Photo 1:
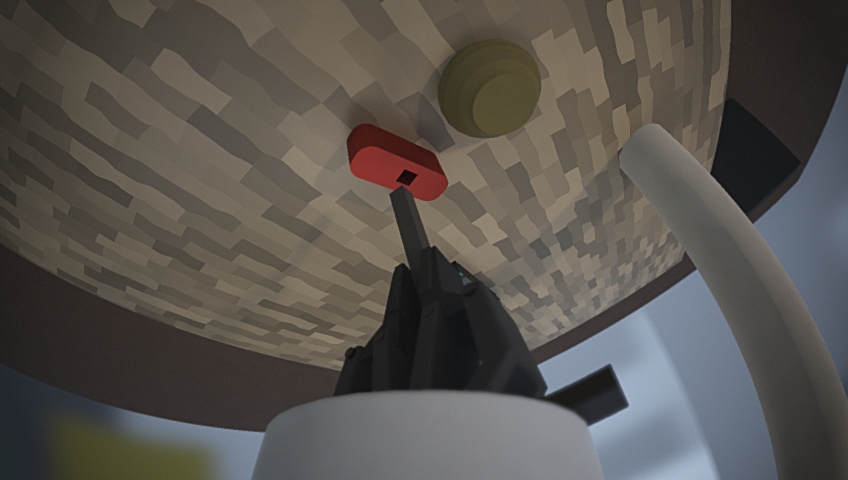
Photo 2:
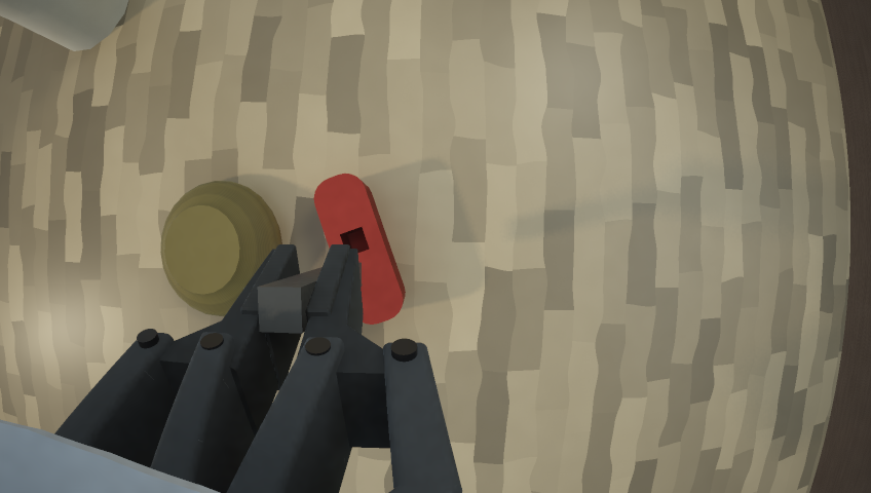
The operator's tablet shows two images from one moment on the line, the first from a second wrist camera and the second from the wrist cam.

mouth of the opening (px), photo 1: (406, 177)
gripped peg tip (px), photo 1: (400, 193)
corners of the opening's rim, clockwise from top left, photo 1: (404, 169), (418, 174), (408, 186), (395, 181)
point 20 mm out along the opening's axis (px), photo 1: (414, 199)
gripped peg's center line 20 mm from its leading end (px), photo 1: (408, 219)
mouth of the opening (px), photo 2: (354, 241)
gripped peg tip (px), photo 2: (349, 274)
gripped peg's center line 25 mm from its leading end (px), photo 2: (337, 280)
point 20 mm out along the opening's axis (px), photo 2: (346, 242)
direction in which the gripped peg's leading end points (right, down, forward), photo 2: [-0.03, -0.02, 1.00]
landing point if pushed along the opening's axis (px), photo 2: (358, 269)
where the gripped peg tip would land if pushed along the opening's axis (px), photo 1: (392, 168)
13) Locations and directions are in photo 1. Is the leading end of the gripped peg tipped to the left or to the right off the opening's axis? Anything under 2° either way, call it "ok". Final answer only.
ok
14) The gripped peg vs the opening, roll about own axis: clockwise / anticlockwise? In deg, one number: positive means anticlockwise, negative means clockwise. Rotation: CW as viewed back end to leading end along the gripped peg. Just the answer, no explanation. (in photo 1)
-19
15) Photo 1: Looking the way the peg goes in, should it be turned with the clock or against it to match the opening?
Against it
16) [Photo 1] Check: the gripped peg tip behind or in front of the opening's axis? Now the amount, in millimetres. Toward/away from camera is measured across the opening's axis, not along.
11 mm in front
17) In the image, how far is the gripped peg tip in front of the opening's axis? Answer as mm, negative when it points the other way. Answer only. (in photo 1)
11
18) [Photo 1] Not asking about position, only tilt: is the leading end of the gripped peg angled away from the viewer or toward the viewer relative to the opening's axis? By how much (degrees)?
0°
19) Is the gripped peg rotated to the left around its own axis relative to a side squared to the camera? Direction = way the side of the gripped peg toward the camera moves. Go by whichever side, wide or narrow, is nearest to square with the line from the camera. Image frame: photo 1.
yes
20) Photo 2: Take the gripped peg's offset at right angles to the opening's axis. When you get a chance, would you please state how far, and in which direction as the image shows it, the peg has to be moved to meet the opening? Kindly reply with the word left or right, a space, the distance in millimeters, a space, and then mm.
left 2 mm
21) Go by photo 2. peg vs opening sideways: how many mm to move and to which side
2 mm, left
